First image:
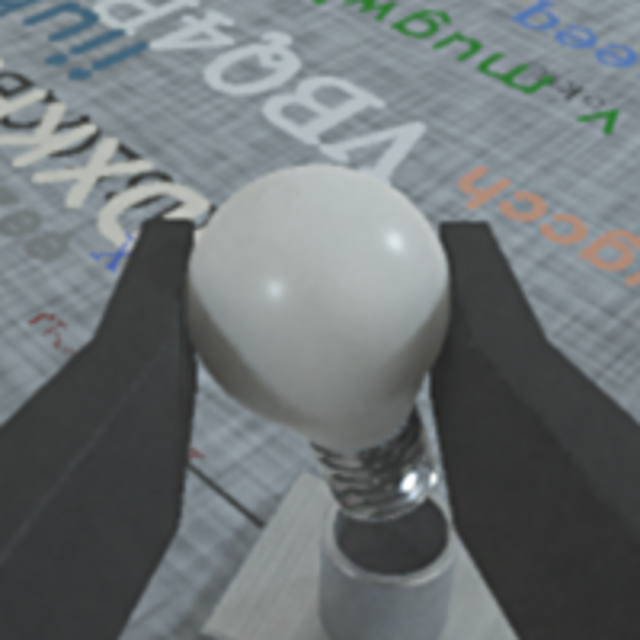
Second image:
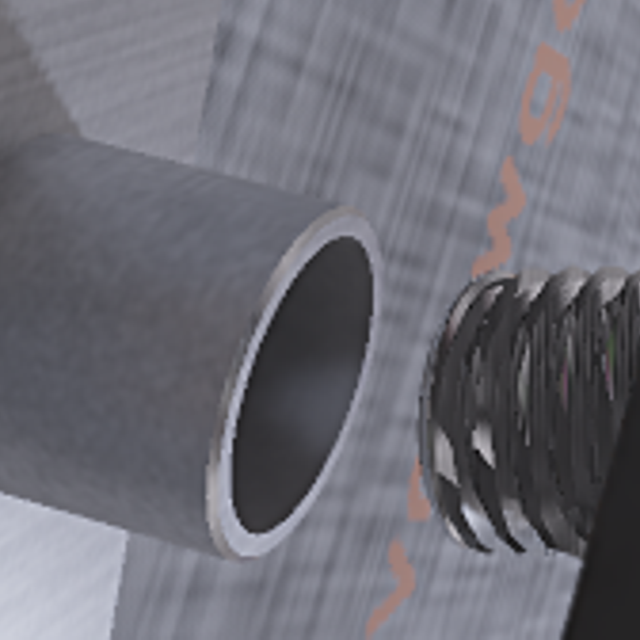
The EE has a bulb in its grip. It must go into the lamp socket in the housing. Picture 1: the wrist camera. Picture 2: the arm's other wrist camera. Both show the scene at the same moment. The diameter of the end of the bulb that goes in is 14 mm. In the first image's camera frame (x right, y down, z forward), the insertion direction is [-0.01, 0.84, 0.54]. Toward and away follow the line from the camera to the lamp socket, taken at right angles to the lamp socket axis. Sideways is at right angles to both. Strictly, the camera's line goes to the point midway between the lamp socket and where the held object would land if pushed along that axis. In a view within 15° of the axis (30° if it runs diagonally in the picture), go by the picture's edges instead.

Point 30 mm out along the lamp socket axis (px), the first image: (408, 366)
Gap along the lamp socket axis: 10 mm
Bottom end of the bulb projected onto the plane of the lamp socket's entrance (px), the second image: (303, 359)
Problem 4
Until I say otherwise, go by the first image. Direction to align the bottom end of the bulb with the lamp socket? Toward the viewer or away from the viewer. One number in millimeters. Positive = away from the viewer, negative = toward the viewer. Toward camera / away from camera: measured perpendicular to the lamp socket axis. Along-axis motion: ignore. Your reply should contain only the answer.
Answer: 0
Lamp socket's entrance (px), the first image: (391, 529)
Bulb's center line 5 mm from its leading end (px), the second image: (568, 409)
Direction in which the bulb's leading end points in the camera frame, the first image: [0.28, 0.82, 0.51]
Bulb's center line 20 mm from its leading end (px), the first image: (343, 368)
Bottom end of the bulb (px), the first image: (383, 479)
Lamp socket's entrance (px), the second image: (305, 382)
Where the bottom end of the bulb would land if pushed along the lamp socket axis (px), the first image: (378, 530)
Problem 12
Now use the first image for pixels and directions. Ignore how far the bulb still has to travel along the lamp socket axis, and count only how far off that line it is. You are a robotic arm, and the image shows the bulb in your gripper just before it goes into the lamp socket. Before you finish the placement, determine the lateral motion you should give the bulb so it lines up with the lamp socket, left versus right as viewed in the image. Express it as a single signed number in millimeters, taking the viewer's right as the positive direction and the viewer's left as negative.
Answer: +2 mm
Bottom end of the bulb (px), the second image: (481, 408)
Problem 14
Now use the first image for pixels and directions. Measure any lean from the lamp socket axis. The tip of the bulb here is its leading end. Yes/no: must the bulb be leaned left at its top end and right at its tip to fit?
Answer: no
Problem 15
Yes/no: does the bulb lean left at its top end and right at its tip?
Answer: yes
